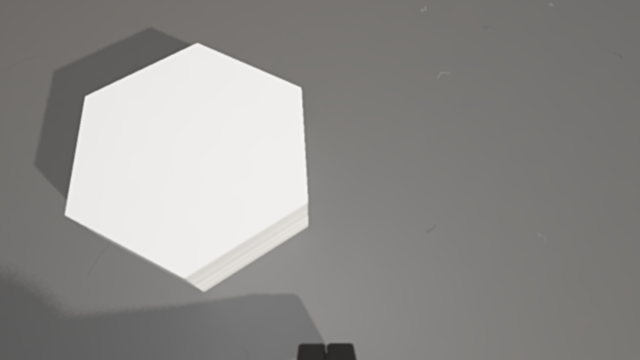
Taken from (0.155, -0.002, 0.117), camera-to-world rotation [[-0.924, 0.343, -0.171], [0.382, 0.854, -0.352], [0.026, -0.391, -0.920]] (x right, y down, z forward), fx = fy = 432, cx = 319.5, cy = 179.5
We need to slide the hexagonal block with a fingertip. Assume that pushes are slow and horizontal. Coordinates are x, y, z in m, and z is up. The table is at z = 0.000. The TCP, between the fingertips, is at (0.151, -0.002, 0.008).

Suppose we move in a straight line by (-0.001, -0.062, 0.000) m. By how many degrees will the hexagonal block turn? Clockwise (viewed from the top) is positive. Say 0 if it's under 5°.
-27

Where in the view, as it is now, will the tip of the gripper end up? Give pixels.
(242, 138)
